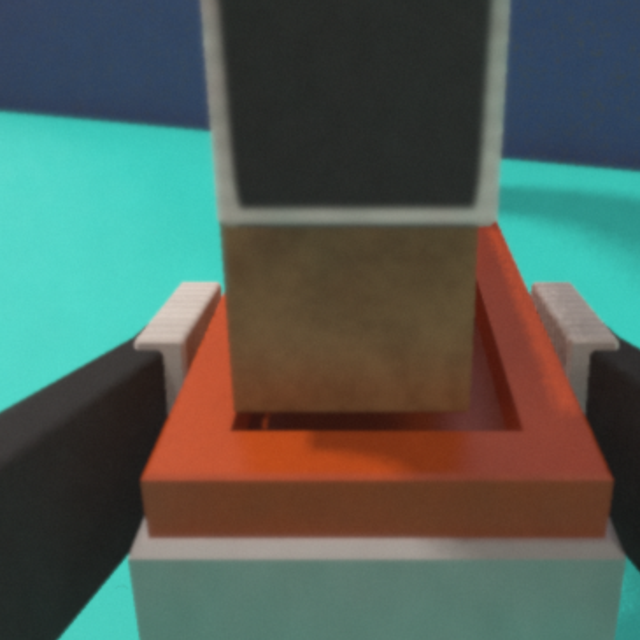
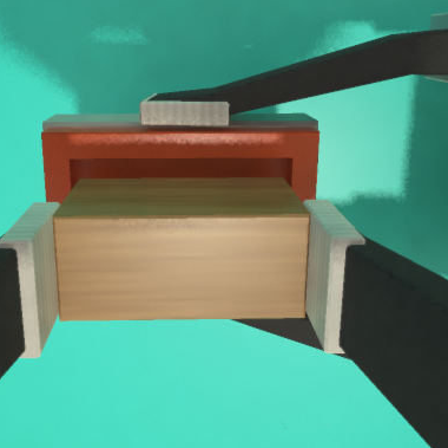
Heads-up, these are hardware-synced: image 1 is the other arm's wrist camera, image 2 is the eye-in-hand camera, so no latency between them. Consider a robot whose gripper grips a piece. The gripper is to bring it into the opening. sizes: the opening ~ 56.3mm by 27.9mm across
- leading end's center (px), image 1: (357, 302)
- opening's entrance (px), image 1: (376, 303)
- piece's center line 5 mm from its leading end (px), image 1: (356, 266)
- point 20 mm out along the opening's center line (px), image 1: (376, 152)
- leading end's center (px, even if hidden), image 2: (182, 220)
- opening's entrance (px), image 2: (181, 211)
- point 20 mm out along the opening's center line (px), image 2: (182, 240)
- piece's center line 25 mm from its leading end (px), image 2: (182, 260)
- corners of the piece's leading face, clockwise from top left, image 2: (82, 180), (280, 178), (277, 258), (86, 260)
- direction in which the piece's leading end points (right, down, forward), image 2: [-0.03, -0.24, 0.97]
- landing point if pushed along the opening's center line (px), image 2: (182, 220)
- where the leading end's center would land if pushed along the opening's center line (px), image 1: (357, 303)
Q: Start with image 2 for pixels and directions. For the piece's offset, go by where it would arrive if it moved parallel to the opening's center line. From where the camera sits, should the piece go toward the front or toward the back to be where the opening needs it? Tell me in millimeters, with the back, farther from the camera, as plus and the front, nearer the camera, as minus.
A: -2.5 mm
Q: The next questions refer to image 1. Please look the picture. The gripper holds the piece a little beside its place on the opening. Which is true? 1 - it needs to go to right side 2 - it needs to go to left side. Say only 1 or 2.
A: 1
